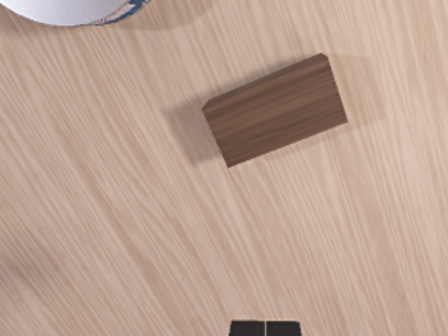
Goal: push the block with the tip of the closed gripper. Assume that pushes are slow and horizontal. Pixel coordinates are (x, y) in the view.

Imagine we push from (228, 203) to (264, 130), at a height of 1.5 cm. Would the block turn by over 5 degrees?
Yes
